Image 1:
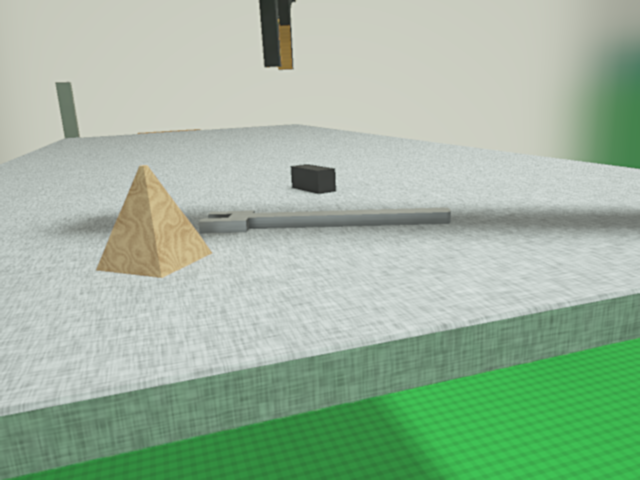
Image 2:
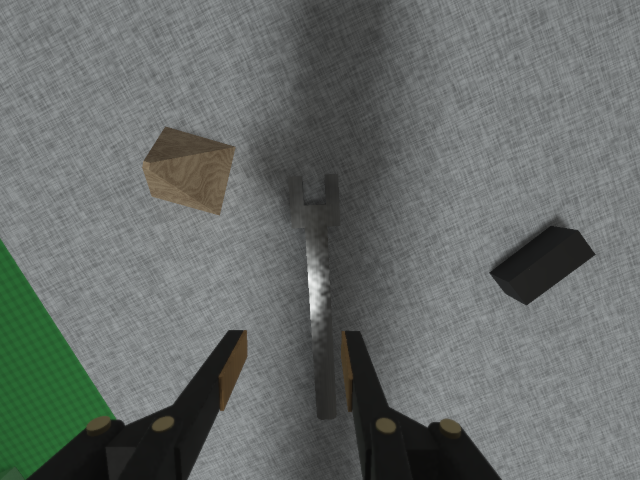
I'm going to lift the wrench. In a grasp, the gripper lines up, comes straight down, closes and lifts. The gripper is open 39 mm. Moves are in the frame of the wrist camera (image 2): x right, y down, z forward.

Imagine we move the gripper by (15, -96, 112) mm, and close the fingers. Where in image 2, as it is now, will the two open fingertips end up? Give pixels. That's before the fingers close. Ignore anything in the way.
(300, 172) and (350, 172)

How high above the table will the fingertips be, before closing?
0 mm

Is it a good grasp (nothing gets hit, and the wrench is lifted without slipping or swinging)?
No
